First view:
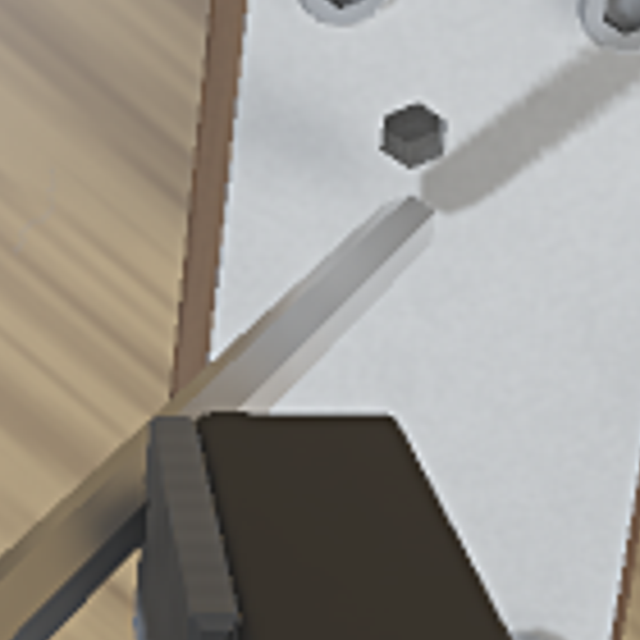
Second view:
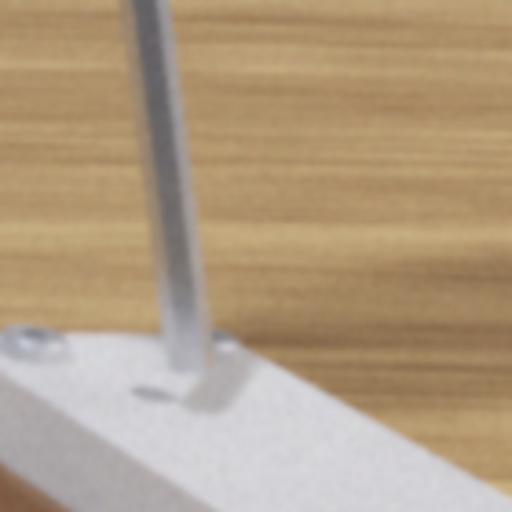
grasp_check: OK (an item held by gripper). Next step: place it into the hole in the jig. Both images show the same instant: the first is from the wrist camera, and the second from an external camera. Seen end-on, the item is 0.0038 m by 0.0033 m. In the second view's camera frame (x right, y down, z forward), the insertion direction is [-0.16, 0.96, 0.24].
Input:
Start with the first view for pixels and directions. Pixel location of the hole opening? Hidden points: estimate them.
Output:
(414, 135)
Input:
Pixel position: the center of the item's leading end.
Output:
(408, 222)
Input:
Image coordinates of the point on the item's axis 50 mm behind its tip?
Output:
(168, 456)
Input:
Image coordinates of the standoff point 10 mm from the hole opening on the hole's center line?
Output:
(420, 196)
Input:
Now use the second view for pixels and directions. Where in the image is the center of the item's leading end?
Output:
(191, 369)
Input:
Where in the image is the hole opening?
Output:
(153, 394)
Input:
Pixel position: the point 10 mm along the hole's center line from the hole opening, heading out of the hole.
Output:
(175, 275)
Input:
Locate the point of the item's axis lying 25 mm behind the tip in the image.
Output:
(151, 63)
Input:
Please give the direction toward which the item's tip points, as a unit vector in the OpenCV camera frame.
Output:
[0.14, 0.96, 0.26]
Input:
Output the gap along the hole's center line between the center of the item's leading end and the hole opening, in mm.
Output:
3.6 mm
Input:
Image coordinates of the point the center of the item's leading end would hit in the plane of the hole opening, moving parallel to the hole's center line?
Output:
(183, 412)
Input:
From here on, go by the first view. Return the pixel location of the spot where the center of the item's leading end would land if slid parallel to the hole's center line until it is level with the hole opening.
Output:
(406, 200)
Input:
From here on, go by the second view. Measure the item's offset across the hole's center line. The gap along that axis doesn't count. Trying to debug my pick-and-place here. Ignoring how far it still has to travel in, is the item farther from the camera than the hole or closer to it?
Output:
Closer
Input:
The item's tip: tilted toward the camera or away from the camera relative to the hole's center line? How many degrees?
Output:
away, 3°
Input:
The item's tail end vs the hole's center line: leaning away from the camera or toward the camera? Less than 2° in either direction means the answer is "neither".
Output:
toward
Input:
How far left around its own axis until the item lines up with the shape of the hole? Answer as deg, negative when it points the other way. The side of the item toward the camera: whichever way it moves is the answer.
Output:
1
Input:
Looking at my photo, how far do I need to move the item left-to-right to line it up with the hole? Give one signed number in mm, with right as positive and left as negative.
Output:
-2.6 mm
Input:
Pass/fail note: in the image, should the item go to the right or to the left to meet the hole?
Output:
To the left
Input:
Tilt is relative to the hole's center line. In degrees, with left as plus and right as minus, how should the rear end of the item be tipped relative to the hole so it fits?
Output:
-17°
